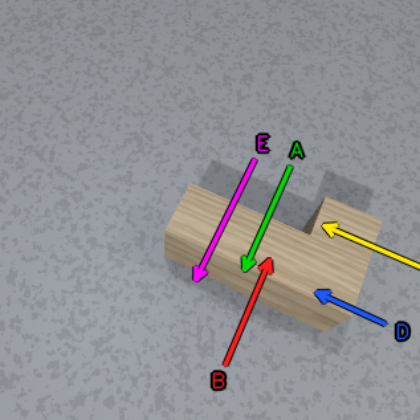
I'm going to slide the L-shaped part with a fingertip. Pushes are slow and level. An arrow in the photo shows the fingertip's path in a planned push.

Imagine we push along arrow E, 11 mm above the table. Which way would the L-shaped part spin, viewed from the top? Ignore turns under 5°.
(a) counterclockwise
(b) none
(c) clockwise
a
